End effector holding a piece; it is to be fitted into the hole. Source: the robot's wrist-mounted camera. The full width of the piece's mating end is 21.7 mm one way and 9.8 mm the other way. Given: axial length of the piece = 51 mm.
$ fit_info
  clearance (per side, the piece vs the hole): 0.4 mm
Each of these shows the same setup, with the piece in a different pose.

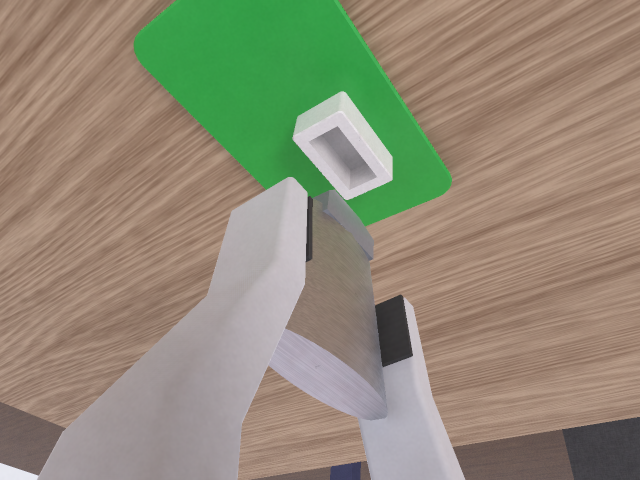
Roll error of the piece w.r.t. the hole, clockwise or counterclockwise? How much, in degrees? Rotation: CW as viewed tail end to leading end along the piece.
0.0 deg

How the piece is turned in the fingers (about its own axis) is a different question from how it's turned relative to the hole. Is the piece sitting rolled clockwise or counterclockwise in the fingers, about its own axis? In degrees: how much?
0.0 deg

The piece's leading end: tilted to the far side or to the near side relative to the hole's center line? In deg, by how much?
0.0 deg

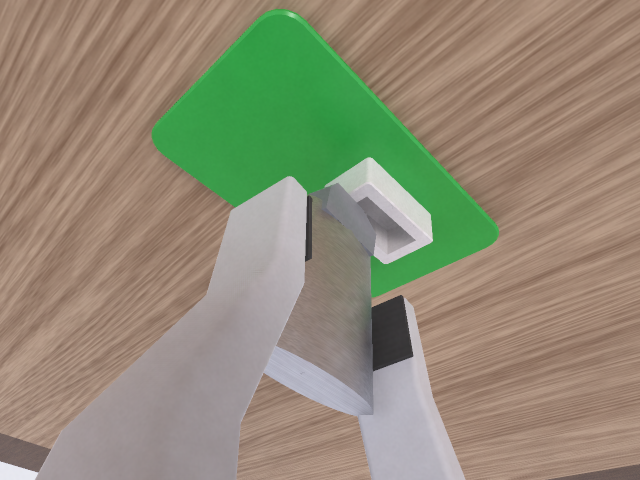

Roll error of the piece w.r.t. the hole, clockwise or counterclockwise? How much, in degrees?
clockwise, 8.3 deg

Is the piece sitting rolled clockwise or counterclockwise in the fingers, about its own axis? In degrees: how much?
clockwise, 0.2 deg

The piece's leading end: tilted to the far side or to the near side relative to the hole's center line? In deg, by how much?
near side, 7.2 deg

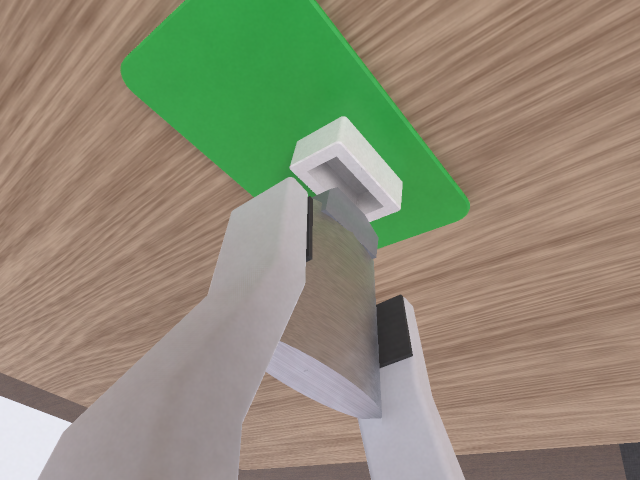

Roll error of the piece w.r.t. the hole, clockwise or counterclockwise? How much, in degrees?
0.0 deg

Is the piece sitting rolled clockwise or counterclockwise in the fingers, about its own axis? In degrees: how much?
counterclockwise, 3.4 deg

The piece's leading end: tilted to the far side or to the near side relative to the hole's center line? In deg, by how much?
0.0 deg

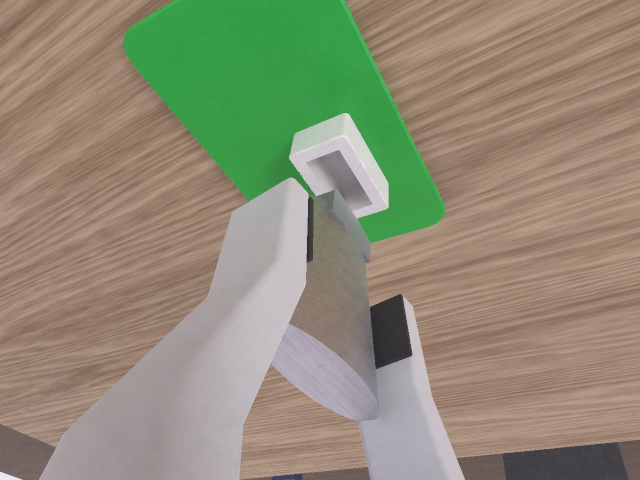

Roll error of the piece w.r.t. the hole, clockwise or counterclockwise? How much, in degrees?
0.0 deg

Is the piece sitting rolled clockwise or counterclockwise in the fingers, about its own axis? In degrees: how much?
clockwise, 6.7 deg

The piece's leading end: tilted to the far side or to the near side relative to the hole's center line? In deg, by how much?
0.0 deg

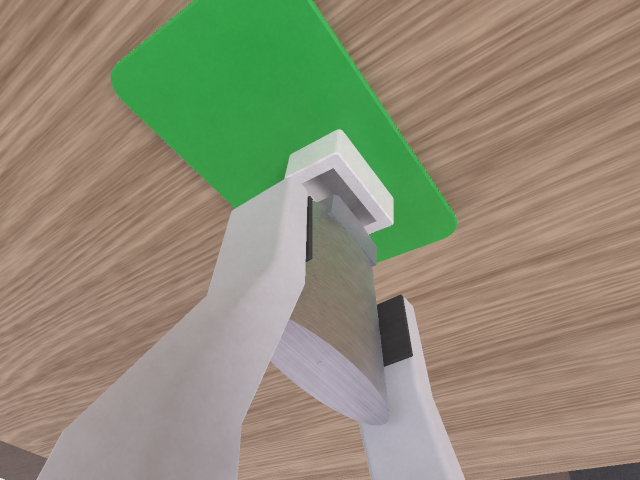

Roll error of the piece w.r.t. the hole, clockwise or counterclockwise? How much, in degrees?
counterclockwise, 0.3 deg

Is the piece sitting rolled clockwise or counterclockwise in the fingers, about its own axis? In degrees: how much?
clockwise, 0.1 deg

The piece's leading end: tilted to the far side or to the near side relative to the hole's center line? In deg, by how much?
far side, 2.9 deg

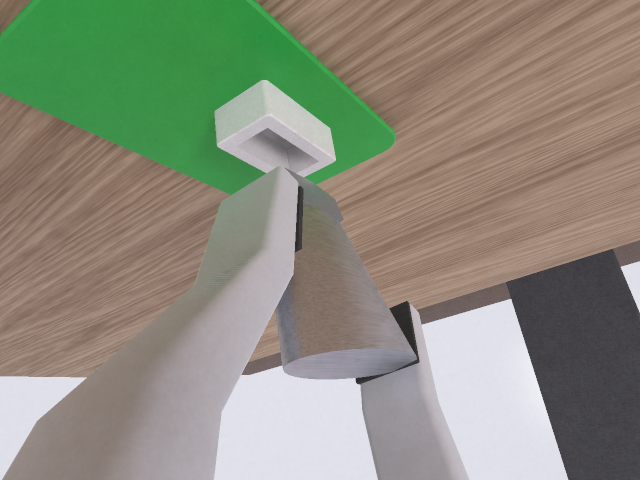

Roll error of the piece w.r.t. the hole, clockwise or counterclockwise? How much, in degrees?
counterclockwise, 1.8 deg

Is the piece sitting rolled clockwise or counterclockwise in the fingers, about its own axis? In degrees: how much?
counterclockwise, 7.1 deg

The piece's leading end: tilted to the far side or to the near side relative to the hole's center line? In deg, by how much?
far side, 5.8 deg

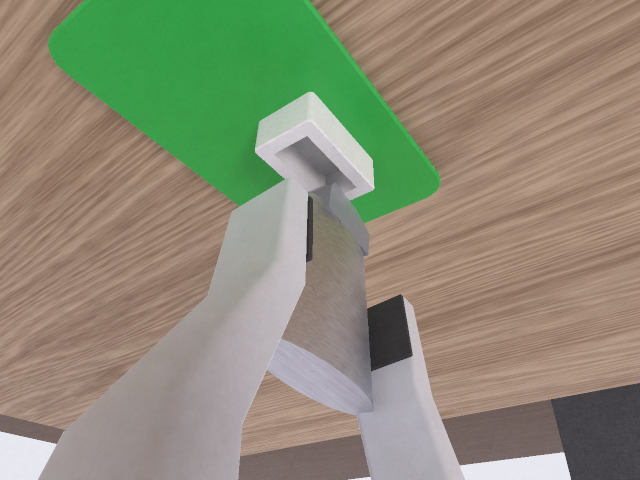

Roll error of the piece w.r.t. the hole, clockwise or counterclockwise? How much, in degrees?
clockwise, 5.7 deg

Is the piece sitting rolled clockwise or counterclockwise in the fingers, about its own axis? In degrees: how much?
clockwise, 6.1 deg

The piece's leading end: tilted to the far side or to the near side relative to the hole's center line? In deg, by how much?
0.0 deg

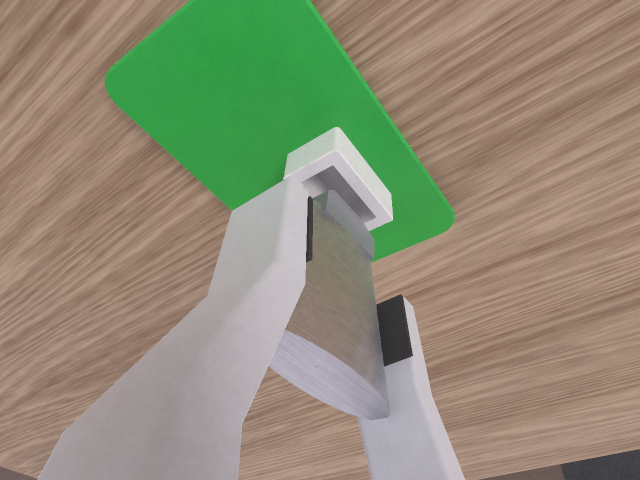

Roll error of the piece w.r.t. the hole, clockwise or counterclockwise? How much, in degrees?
counterclockwise, 1.5 deg

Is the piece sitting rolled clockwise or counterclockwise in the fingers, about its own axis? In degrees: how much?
counterclockwise, 1.5 deg

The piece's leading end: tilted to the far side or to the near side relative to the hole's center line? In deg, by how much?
near side, 2.1 deg
